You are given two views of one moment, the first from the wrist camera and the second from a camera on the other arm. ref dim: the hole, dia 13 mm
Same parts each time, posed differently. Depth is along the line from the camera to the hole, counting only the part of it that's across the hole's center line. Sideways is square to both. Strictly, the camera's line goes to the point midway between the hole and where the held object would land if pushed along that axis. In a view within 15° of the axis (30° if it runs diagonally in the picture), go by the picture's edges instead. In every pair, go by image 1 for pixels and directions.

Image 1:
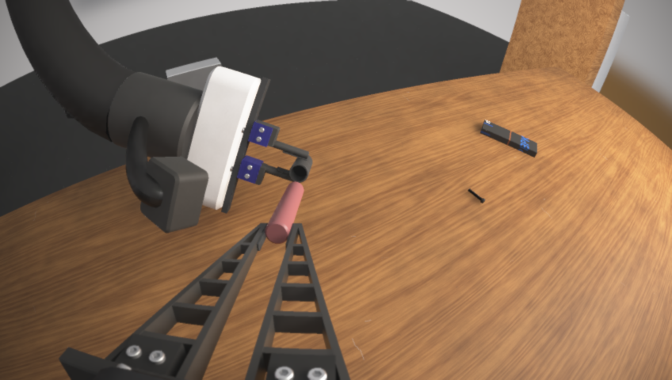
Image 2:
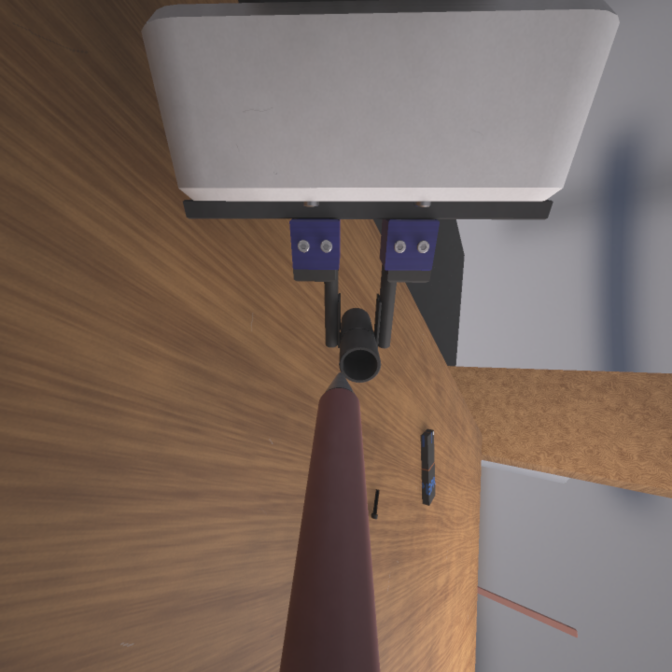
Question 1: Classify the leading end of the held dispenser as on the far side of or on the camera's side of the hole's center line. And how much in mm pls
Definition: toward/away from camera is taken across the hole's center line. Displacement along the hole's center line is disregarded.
7 mm to the far side
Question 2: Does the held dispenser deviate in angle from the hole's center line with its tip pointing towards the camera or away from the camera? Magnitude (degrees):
0 degrees
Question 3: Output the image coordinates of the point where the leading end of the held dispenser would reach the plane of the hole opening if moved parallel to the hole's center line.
[298, 182]
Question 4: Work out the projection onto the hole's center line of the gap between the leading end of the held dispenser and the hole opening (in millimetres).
3

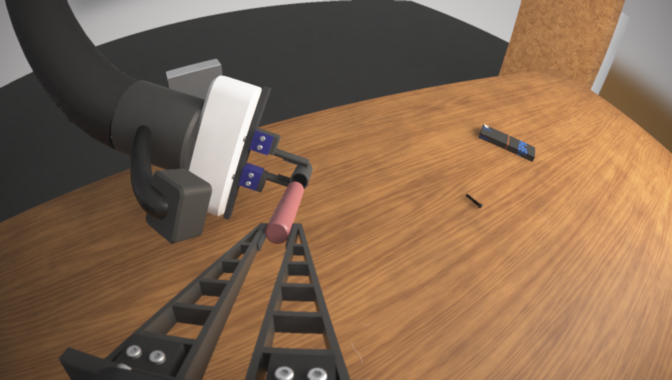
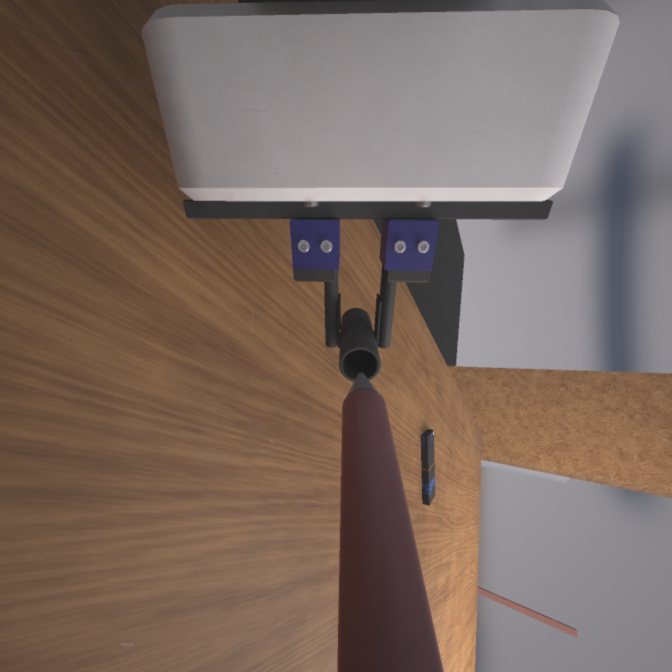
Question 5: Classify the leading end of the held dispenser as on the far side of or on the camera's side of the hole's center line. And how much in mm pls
0 mm
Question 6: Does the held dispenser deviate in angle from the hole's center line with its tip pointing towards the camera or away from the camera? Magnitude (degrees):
0 degrees
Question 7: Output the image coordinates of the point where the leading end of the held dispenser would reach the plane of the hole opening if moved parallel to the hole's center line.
[299, 181]
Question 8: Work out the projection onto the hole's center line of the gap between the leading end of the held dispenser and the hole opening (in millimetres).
7

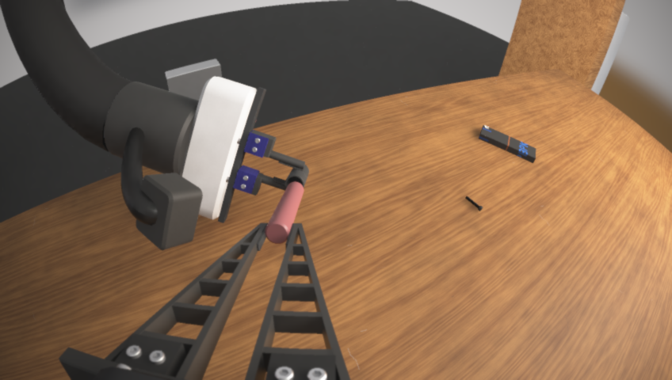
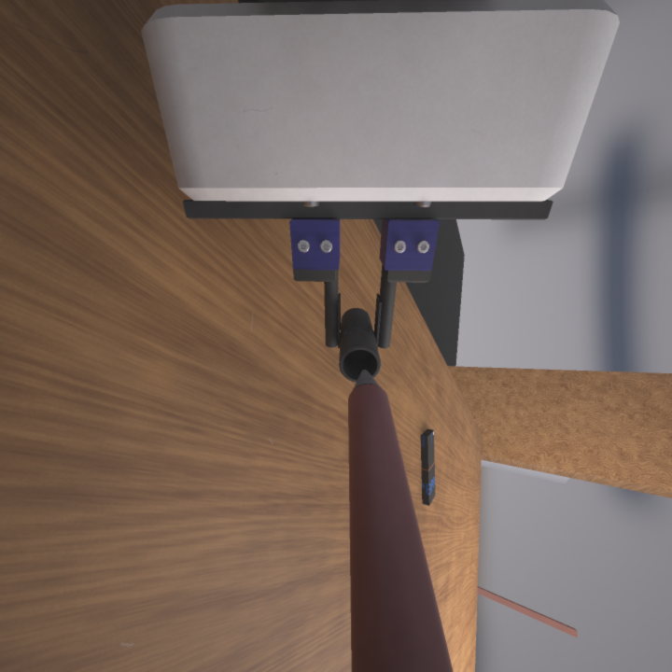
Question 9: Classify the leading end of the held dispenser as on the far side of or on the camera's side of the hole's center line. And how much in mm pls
2 mm to the camera's side
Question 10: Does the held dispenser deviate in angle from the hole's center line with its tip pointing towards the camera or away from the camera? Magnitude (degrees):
0 degrees
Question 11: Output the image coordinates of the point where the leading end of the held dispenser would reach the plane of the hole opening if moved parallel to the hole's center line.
[298, 183]
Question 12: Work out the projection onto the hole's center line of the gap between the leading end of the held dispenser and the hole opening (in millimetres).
1
